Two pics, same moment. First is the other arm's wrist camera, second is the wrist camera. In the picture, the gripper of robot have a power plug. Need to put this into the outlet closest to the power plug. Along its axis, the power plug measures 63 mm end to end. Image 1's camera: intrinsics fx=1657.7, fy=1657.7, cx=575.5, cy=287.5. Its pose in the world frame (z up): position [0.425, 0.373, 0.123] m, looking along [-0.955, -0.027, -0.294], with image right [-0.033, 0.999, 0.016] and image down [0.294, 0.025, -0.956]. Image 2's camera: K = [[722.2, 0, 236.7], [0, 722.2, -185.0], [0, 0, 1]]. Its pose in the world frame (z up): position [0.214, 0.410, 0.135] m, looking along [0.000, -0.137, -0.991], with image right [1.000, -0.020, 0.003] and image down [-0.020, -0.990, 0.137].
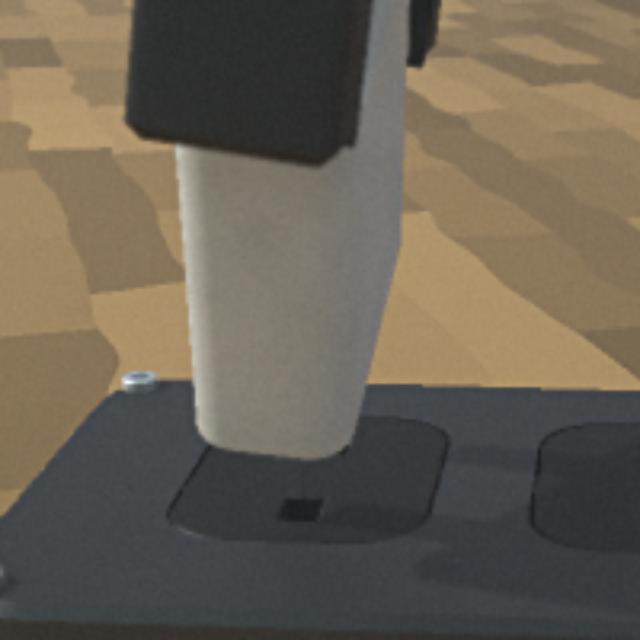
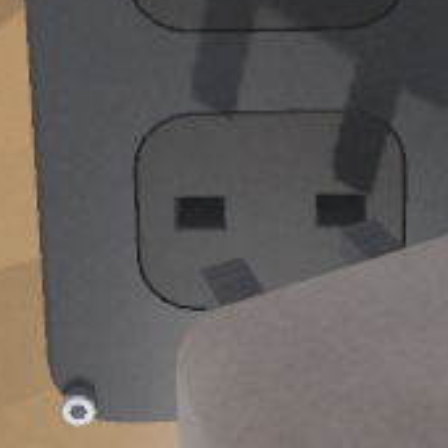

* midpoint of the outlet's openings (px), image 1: (316, 473)
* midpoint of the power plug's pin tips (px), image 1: (308, 422)
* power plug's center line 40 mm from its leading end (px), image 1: (304, 182)
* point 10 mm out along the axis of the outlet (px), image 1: (314, 405)
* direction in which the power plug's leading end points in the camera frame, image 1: [-0.09, 0.76, 0.64]
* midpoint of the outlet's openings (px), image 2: (270, 212)
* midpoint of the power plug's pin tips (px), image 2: (290, 253)
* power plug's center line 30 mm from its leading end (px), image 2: (419, 419)
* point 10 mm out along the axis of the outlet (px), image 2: (274, 259)
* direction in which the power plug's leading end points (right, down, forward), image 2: [-0.39, -0.03, 0.92]
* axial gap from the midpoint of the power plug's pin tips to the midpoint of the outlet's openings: 8 mm
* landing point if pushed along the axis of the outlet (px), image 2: (286, 214)
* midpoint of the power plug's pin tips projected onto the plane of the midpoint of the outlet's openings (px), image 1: (310, 480)
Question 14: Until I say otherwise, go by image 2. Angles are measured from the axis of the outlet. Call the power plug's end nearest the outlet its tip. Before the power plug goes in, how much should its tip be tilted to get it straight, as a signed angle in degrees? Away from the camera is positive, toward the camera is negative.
-4°
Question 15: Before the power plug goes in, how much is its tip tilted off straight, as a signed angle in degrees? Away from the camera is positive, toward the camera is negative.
+4°
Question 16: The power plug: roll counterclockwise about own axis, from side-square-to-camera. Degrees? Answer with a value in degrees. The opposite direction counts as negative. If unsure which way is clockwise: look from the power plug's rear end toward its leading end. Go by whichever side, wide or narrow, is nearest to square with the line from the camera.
-34
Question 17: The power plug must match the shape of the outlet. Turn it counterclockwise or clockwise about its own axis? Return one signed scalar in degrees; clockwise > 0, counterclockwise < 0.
-1
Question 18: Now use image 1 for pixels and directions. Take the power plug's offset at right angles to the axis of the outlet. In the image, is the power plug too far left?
Yes
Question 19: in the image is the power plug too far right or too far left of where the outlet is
too far left
